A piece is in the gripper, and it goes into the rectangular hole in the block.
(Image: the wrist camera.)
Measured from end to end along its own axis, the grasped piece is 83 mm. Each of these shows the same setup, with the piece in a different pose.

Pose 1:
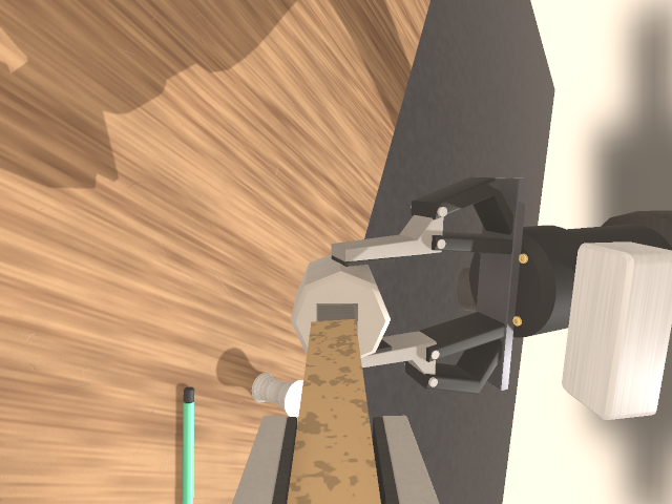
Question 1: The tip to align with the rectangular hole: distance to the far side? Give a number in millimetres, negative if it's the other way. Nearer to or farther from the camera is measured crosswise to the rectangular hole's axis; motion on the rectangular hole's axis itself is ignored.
2.1

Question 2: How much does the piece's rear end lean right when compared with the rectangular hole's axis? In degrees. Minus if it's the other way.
-1

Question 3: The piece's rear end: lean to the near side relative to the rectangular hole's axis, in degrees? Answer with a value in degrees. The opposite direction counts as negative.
-1
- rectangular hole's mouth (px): [337, 317]

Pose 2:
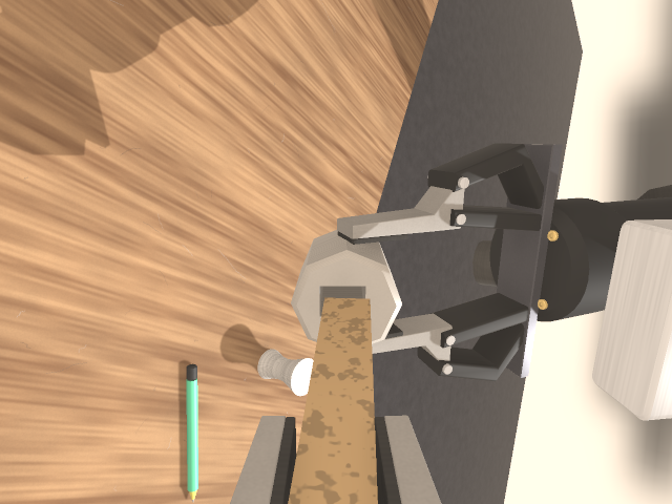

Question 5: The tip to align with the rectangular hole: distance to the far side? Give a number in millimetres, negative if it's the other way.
-0.4

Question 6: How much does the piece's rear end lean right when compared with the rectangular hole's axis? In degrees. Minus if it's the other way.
-3

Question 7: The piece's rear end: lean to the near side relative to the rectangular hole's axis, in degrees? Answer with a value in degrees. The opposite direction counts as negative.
-6
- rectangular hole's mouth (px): [342, 301]

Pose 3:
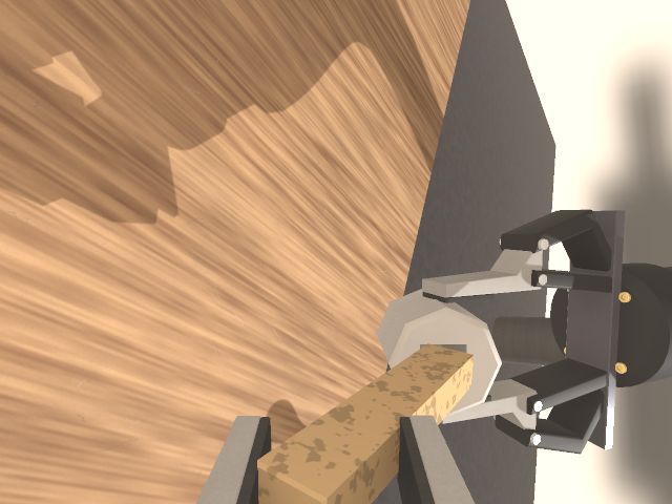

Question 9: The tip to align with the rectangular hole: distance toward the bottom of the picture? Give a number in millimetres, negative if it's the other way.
2.4

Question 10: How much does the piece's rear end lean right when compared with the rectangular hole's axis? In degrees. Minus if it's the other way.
-35

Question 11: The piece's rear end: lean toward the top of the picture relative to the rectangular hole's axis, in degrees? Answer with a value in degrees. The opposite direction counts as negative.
-1
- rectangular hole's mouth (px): [442, 360]

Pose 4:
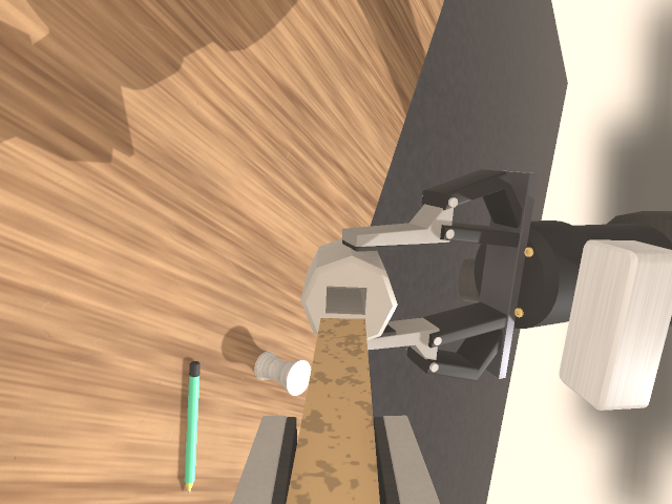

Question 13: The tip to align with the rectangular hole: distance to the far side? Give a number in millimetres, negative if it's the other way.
-1.2

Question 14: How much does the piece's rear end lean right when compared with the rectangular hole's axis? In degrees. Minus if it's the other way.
-2

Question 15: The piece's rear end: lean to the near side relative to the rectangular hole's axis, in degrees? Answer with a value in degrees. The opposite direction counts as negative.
0
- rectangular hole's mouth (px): [346, 300]

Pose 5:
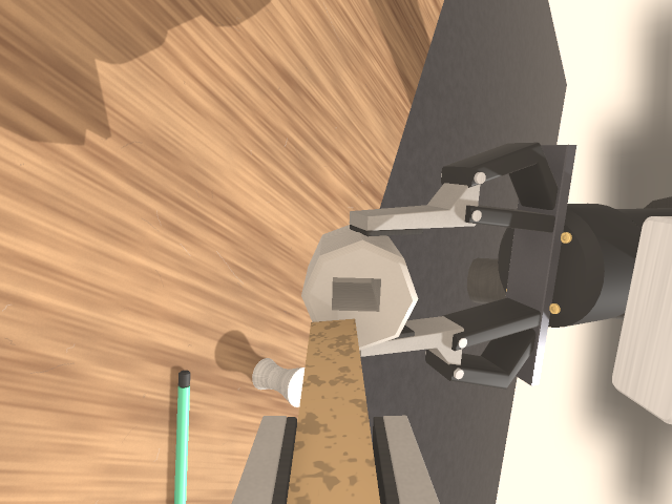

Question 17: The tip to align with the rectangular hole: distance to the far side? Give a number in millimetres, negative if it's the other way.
-14.1

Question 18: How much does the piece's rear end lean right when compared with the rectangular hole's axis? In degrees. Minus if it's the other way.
0

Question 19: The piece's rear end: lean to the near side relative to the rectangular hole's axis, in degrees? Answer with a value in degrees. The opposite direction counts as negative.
0
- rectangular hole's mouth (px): [356, 294]

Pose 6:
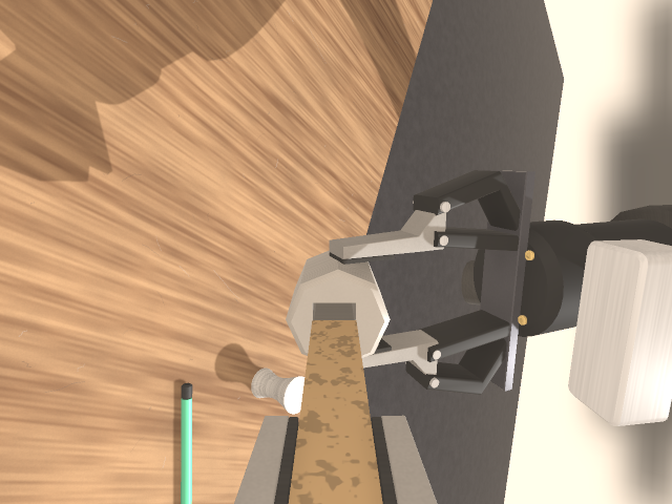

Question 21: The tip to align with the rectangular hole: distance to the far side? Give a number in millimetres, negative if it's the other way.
0.0

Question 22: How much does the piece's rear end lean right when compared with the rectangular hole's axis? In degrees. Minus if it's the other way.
0

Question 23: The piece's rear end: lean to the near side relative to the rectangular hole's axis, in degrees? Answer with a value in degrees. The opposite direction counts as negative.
0
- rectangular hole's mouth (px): [334, 317]

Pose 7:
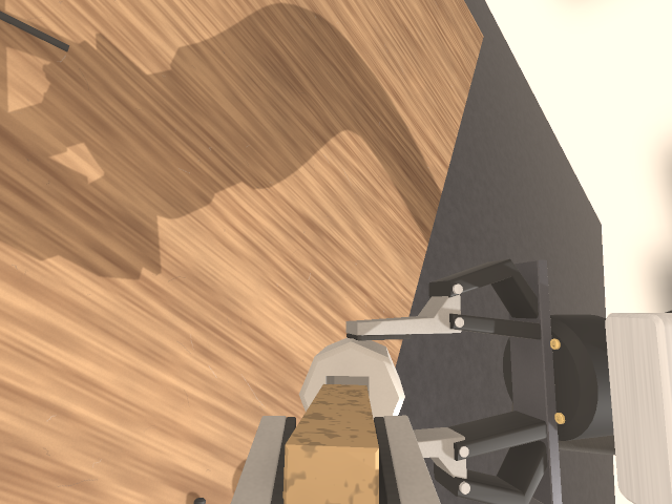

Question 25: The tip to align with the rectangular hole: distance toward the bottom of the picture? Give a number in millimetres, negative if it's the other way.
-0.3

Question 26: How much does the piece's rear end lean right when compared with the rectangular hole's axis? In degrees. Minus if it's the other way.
3

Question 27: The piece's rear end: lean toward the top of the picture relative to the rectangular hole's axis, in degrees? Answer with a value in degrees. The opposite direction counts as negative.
4
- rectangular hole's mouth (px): [347, 392]

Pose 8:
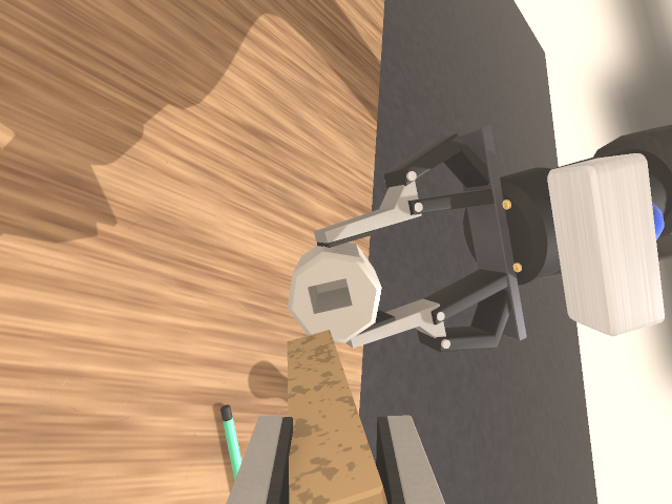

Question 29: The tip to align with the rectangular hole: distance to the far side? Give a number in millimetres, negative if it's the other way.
-12.2

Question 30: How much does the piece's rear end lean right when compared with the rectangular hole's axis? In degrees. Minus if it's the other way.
7

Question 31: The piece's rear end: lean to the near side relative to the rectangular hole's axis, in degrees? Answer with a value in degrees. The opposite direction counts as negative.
3
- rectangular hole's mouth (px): [329, 296]
